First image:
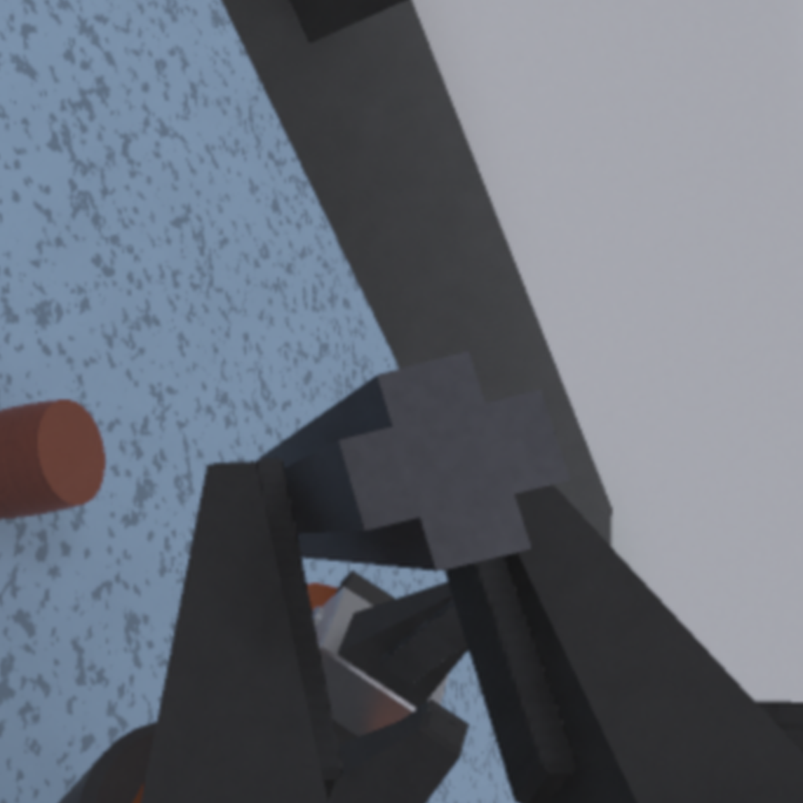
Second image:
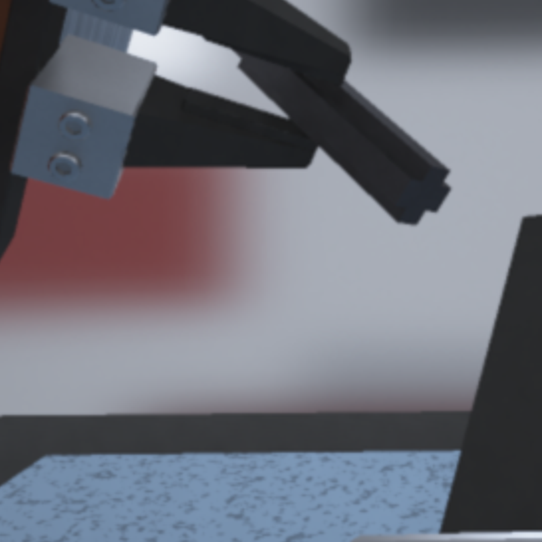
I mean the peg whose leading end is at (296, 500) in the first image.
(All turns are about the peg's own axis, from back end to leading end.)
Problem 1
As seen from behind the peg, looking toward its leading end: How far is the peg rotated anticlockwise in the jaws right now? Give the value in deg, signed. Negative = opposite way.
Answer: 11
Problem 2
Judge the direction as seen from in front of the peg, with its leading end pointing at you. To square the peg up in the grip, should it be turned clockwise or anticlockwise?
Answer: Anticlockwise
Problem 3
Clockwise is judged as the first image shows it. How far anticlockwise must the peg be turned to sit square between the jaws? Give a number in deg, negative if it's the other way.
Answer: -11
